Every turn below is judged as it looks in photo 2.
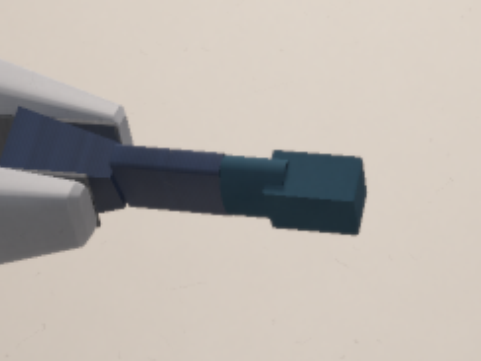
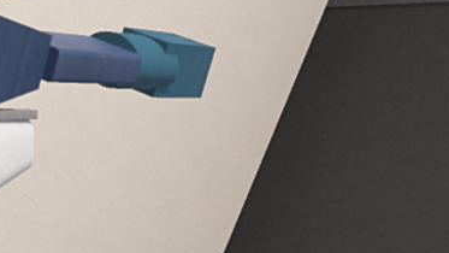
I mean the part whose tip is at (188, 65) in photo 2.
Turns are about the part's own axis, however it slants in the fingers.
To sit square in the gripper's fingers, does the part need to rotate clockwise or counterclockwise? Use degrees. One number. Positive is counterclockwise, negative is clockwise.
18
